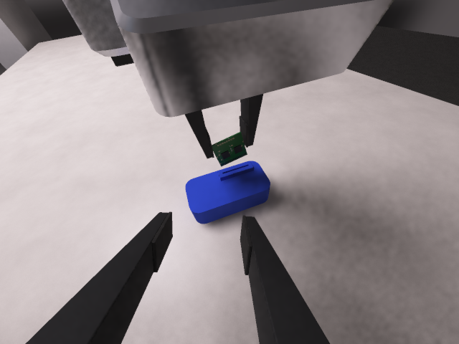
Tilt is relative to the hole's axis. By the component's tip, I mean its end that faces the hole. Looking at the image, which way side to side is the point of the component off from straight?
Right

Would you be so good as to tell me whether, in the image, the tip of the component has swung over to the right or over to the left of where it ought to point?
It has swung 11° over to the right.

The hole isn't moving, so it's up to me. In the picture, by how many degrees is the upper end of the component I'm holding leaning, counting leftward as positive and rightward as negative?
11°
